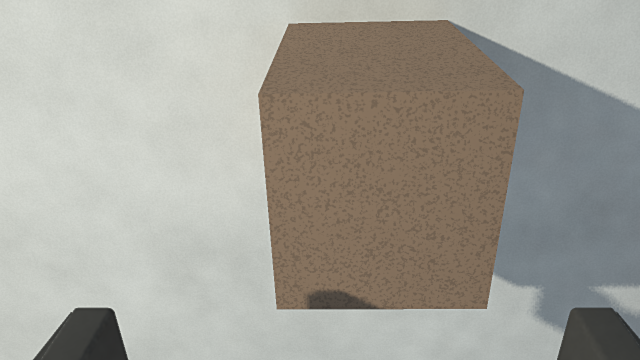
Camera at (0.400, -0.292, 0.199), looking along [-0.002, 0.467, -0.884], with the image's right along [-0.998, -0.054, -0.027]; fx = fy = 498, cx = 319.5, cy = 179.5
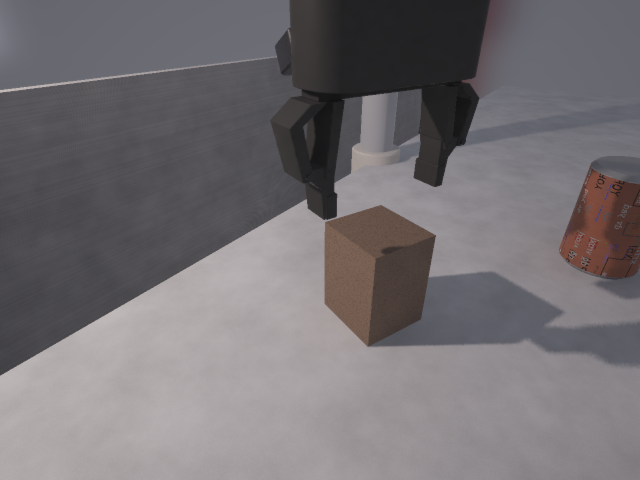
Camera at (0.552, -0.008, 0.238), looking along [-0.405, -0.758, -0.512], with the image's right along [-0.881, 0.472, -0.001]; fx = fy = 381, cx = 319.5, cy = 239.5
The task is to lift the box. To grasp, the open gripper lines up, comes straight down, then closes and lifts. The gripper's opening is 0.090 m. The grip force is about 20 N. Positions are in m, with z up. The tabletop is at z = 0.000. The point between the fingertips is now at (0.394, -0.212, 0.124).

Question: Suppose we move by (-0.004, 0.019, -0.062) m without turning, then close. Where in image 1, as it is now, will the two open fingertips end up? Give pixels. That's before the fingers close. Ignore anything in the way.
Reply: (213, 250) and (481, 248)

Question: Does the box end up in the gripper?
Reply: Yes

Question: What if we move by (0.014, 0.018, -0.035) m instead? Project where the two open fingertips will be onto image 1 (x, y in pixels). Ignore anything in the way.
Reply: (131, 298) and (443, 297)

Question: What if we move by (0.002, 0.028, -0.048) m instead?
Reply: (186, 297) and (467, 297)

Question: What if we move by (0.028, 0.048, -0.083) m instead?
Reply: (148, 273) and (372, 272)

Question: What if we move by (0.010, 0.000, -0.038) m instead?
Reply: (141, 241) and (466, 240)

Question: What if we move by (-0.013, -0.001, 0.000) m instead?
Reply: (185, 350) and (620, 351)

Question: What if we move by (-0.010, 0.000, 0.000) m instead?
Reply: (174, 351) and (607, 352)

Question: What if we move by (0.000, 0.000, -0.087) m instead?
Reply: (214, 166) and (462, 163)
